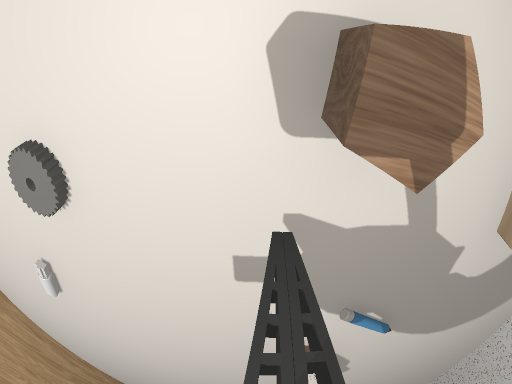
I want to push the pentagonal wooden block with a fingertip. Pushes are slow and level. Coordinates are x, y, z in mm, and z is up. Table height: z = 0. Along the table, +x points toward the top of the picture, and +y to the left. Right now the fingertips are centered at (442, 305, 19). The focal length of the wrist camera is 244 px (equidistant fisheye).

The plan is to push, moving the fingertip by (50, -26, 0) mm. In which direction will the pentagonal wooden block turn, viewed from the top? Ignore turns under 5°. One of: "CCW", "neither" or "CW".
CW
